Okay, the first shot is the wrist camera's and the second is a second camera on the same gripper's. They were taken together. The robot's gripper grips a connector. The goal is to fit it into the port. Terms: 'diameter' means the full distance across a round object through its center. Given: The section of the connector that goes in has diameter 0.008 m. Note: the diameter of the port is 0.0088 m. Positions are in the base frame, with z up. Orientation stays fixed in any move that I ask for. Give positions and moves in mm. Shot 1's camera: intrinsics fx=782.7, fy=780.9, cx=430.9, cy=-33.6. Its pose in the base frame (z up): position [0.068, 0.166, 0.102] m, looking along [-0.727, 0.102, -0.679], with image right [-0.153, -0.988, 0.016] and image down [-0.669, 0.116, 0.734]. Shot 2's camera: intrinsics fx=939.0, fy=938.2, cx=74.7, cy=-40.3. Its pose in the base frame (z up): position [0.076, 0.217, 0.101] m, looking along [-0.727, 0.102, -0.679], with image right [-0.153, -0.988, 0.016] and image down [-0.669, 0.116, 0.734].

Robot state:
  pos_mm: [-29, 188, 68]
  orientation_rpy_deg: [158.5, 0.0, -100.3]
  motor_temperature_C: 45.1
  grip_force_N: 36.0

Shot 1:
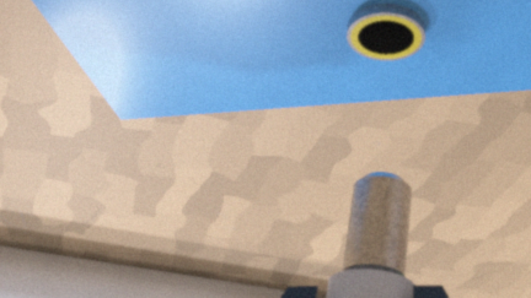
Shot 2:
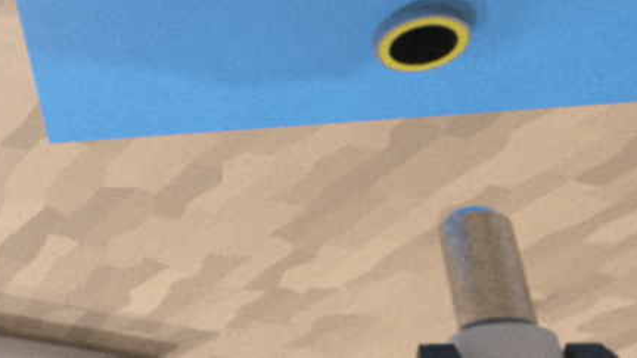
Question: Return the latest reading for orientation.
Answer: [158.5, 0.0, -100.3]
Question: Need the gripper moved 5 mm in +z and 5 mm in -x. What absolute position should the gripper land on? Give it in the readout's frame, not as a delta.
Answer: [-34, 188, 73]
